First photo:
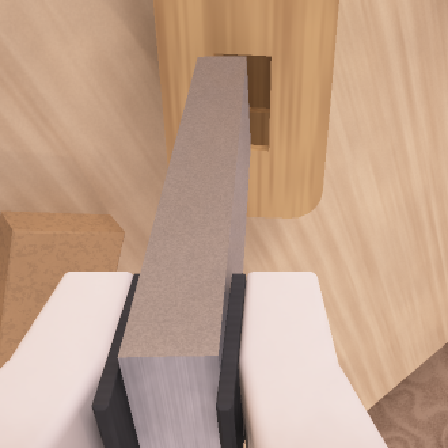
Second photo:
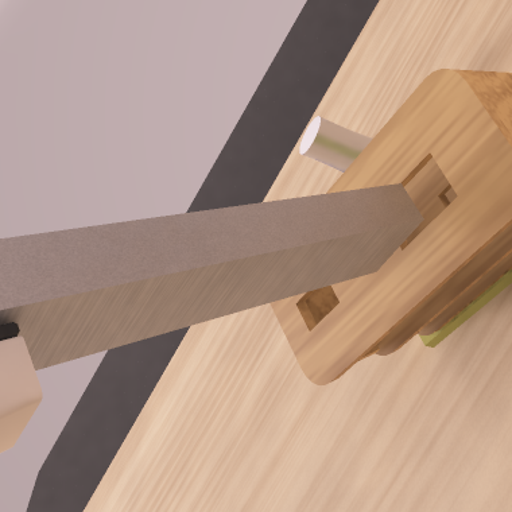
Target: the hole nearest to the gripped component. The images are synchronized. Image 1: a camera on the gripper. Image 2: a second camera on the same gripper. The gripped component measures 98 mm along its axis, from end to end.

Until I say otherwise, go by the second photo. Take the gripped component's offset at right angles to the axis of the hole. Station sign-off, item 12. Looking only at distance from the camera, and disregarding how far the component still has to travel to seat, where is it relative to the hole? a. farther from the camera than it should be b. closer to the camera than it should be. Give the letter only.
a
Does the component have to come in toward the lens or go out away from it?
in
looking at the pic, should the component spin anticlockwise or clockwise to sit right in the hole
clockwise
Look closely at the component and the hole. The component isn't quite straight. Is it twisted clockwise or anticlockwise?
anticlockwise
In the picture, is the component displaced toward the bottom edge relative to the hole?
Yes
